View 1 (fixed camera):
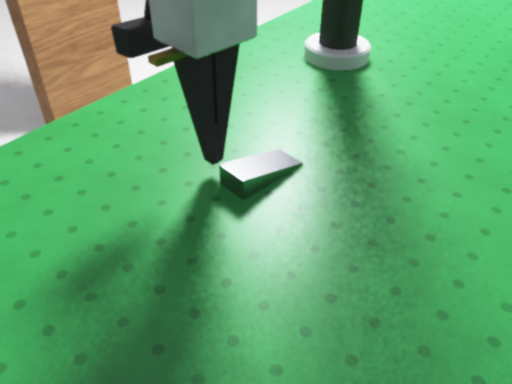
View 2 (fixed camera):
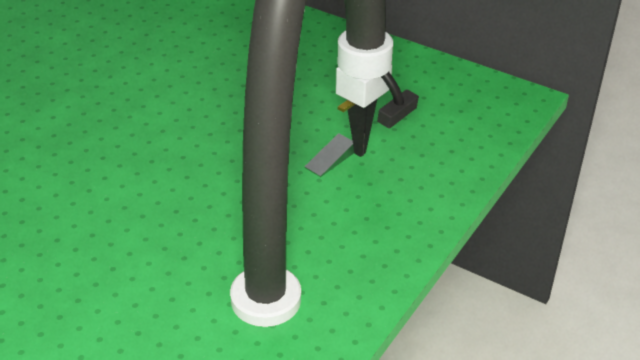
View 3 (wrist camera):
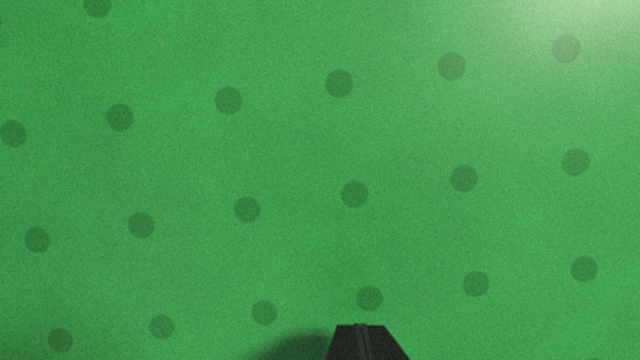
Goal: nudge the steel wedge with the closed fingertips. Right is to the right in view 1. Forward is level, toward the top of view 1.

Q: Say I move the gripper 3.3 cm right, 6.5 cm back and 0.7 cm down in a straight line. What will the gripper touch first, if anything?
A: The steel wedge
